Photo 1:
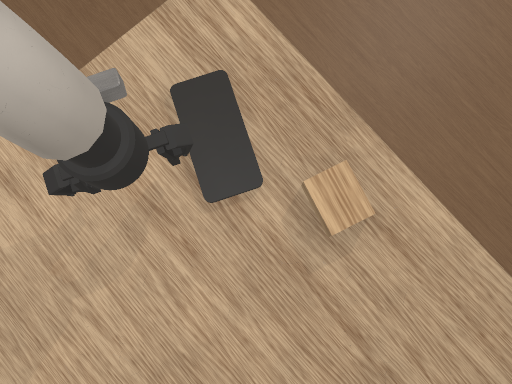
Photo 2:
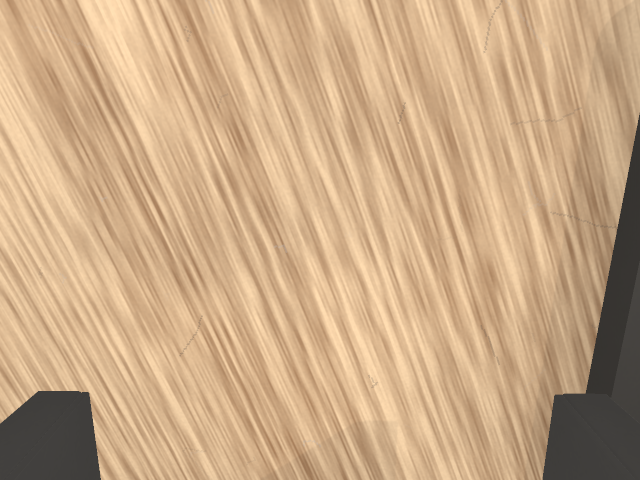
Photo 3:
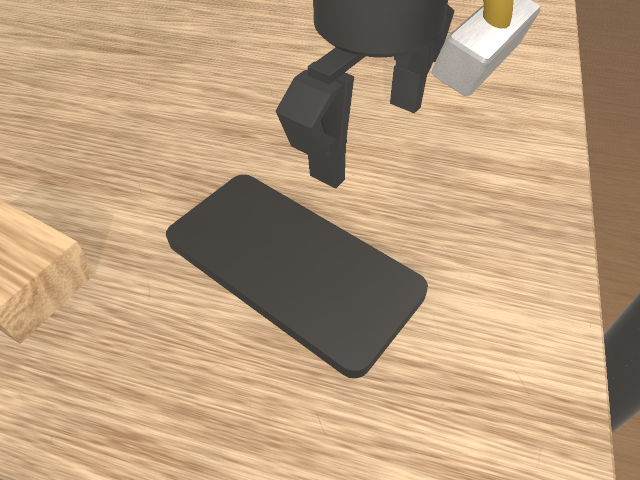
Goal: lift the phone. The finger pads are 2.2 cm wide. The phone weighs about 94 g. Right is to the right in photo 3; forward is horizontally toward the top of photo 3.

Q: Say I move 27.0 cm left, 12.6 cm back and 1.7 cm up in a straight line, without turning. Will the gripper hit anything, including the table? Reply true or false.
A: false
